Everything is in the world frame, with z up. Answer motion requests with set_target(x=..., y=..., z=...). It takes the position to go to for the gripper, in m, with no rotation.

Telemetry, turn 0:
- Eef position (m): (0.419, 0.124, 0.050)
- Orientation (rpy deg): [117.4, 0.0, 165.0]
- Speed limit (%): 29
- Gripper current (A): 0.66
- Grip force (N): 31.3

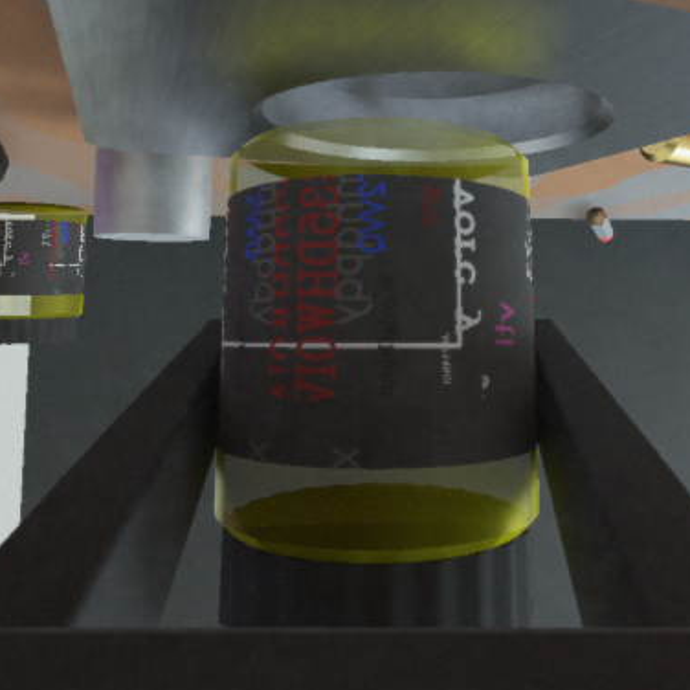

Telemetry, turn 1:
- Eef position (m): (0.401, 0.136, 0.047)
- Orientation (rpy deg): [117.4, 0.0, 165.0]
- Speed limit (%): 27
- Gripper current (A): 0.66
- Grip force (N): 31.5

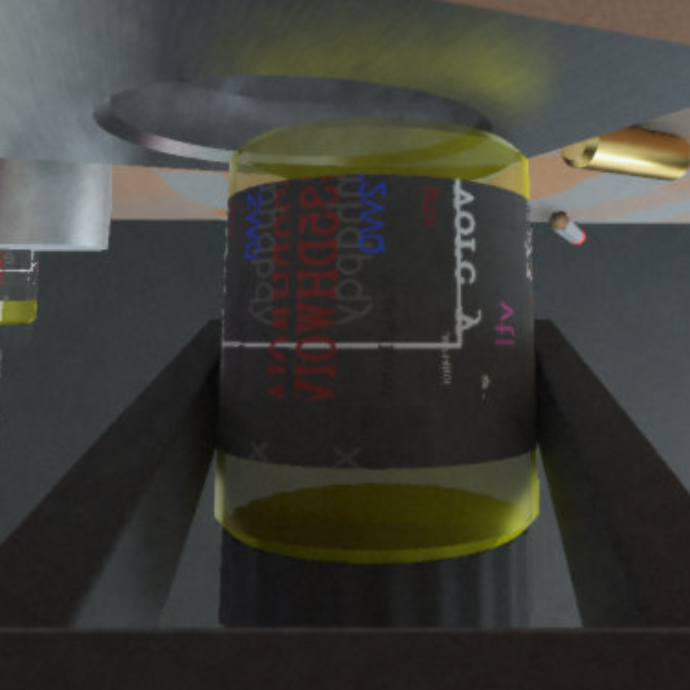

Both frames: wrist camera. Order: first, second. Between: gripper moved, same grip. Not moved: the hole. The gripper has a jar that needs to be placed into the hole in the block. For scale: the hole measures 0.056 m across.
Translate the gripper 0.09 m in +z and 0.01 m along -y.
set_target(x=0.401, y=0.126, z=0.137)
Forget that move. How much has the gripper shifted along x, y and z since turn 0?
(-0.018, 0.012, -0.003)
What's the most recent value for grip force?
31.5 N
